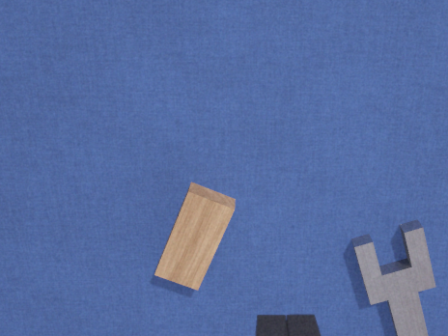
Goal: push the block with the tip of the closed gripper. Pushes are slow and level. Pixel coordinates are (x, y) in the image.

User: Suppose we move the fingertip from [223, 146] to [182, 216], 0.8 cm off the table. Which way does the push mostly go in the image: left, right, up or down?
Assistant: down

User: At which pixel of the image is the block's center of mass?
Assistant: [194, 237]

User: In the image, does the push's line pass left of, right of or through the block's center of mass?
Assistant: Left of it

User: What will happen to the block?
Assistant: It slides, and turns counterclockwise by about 25° (seen from above).
